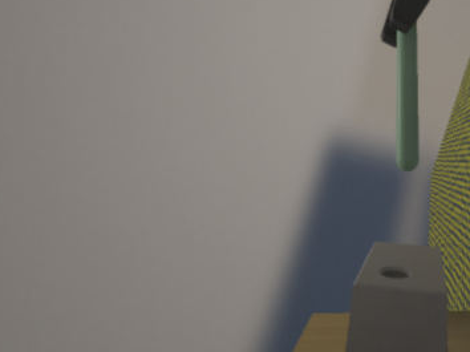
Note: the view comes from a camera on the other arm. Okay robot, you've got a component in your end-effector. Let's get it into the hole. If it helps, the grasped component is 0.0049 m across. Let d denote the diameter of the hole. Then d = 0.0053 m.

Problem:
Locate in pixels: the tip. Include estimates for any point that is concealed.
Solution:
(407, 171)

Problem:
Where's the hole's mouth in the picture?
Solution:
(395, 272)

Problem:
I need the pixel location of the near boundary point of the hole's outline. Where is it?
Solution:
(394, 277)

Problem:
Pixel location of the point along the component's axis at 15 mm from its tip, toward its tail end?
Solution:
(407, 100)

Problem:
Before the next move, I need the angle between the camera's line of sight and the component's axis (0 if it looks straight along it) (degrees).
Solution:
90

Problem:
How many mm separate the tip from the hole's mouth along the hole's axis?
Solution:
17.7 mm

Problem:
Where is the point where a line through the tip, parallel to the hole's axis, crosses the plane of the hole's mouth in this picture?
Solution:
(401, 269)

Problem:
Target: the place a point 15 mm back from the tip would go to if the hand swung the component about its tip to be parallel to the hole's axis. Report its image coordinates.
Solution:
(412, 99)

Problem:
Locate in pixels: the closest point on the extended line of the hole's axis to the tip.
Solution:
(401, 171)
